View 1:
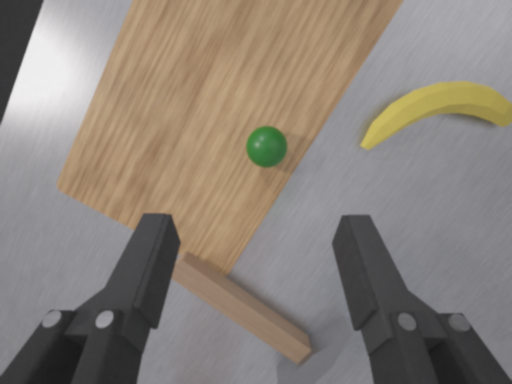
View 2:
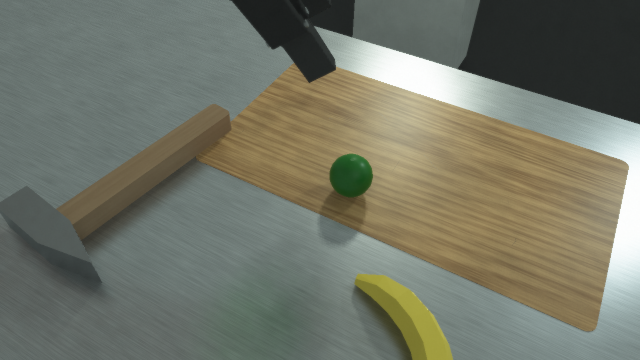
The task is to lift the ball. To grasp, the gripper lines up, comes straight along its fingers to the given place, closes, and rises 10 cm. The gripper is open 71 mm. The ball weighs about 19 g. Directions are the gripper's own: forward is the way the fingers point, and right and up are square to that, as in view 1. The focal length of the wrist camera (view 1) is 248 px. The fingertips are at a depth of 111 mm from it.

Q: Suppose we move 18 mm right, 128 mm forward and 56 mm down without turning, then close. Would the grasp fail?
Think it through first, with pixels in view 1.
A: Open fingertips: (238, 160) and (311, 160)
Their height above the table: 13 mm
Way in: clear.
The fingers overlap it by 18 mm from their tips.
Width at the pads: 35 mm
Once gripped, the pads press on it about 20° from head-on.
Weight: about 19 g
Center of mass: (266, 147)
The pads can hold that.
Answer: No

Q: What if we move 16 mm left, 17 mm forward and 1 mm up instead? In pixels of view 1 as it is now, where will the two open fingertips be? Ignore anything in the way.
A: (152, 198) and (296, 199)

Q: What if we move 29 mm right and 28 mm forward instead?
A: (243, 186) and (378, 187)

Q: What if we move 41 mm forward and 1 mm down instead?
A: (194, 171) and (319, 172)

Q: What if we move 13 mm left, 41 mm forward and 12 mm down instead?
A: (176, 186) and (294, 187)

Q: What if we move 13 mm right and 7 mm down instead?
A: (208, 237) and (360, 238)

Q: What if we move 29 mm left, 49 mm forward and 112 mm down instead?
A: (184, 261) and (263, 262)
